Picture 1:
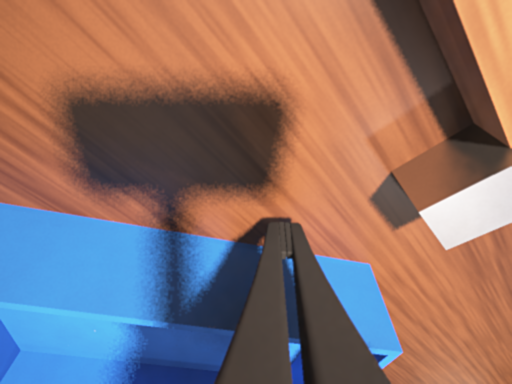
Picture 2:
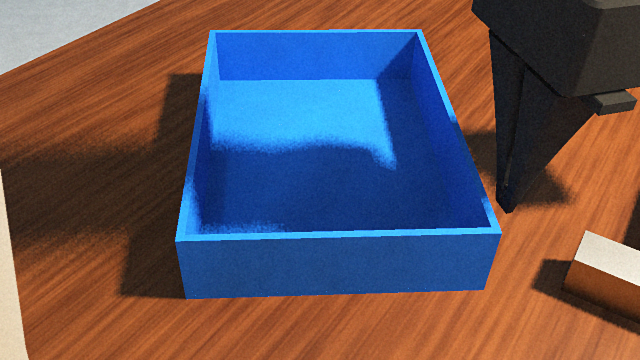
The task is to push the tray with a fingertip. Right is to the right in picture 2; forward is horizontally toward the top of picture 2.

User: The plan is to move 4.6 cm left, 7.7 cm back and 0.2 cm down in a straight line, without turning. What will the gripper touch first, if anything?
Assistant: The tray
